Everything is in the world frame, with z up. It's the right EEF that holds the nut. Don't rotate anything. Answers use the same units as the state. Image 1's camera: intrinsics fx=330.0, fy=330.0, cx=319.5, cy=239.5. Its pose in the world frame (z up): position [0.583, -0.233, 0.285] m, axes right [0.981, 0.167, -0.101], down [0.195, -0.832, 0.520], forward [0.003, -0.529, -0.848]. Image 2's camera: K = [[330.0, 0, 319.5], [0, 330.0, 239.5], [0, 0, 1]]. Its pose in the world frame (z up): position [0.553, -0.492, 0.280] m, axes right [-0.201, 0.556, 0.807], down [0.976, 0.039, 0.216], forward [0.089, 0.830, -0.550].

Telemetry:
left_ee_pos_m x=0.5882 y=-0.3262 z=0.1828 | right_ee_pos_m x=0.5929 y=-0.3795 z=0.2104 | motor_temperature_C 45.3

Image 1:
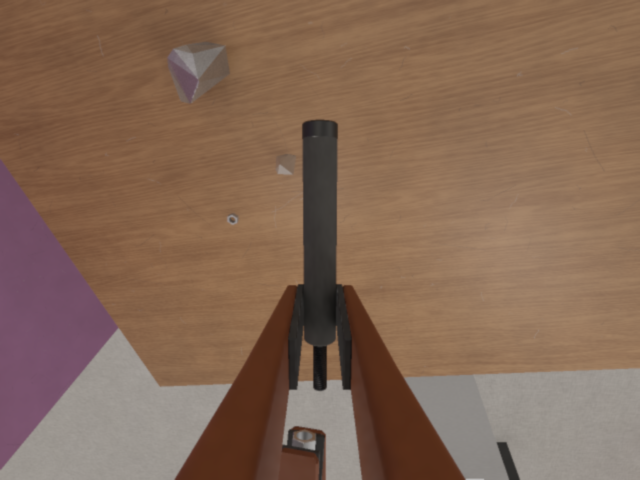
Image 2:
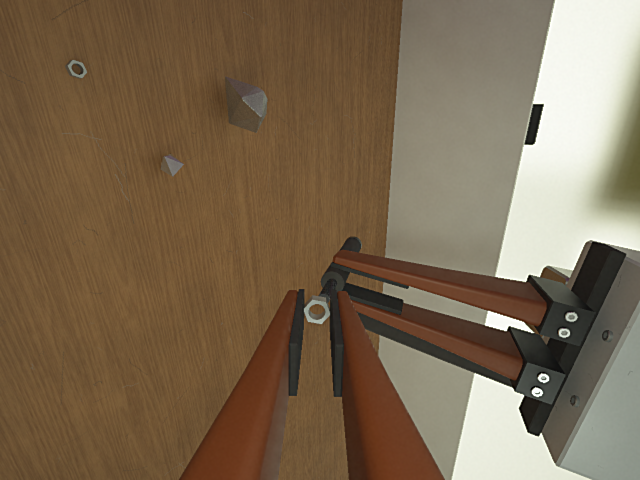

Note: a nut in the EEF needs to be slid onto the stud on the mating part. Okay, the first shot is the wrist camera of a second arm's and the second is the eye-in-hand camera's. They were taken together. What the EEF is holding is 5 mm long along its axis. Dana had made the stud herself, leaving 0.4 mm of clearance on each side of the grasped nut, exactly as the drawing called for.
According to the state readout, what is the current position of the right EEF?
x=0.5929 y=-0.3795 z=0.2104

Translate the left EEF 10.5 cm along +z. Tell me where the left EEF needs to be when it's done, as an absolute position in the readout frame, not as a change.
x=0.5882 y=-0.3262 z=0.2878

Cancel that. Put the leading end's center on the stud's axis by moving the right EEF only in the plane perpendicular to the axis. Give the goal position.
x=0.5994 y=-0.3788 z=0.2089
